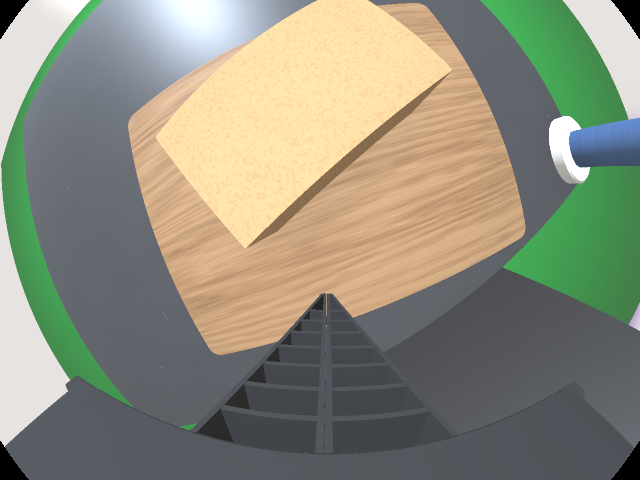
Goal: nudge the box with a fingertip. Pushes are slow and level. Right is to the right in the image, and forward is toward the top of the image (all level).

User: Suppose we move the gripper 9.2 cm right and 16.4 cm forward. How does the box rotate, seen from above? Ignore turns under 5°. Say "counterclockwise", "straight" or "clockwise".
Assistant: straight
